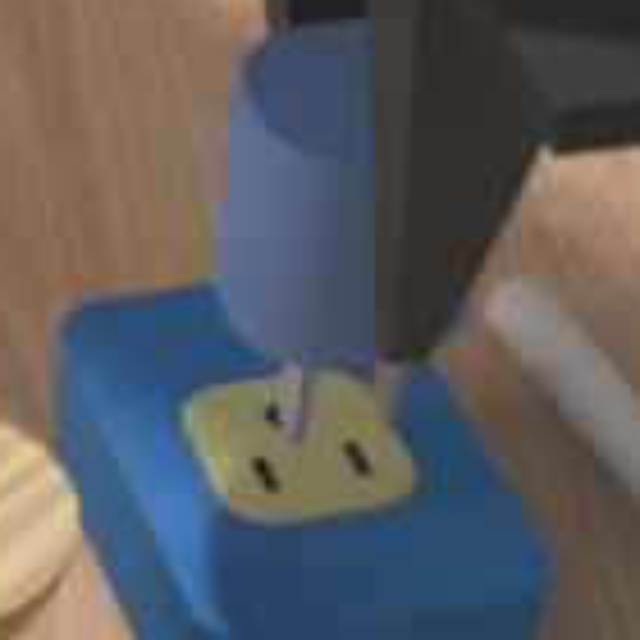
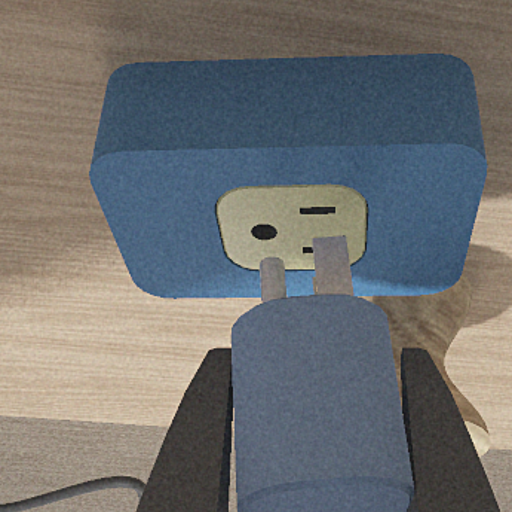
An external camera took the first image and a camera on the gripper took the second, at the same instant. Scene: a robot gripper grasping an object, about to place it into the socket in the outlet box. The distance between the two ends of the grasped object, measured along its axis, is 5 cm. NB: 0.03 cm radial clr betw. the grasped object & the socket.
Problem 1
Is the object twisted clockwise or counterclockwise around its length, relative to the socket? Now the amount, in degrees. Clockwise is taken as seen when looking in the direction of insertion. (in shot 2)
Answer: Clockwise, 1°

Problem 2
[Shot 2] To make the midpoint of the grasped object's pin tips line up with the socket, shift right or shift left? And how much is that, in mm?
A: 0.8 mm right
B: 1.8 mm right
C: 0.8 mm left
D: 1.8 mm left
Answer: D

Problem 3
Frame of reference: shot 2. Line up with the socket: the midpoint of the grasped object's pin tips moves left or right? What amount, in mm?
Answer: Left, 1.8 mm

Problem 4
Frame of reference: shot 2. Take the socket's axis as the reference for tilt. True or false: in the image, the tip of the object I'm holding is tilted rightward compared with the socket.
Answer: False

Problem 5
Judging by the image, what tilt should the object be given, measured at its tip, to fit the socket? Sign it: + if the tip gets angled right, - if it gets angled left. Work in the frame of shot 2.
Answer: 5°

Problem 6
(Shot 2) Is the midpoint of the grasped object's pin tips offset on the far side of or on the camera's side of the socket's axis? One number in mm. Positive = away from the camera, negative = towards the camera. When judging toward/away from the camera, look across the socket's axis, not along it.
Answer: -2.3

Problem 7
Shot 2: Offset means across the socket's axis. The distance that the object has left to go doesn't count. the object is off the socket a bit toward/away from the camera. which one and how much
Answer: toward, 2.3 mm
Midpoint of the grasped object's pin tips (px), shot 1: x=324, y=397
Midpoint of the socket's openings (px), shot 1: x=298, y=442
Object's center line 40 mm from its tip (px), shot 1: x=360, y=155
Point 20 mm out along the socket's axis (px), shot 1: x=310, y=320
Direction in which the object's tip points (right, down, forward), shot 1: [-0.03, 0.68, 0.74]
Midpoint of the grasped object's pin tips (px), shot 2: x=301, y=259
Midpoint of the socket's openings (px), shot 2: x=293, y=231
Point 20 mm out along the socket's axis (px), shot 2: x=291, y=316
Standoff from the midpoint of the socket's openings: 8.7 mm
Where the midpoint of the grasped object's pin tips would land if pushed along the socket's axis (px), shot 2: x=302, y=224
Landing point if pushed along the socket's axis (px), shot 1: x=319, y=449

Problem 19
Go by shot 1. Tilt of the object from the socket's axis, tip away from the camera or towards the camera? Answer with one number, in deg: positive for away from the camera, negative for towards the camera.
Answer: 5
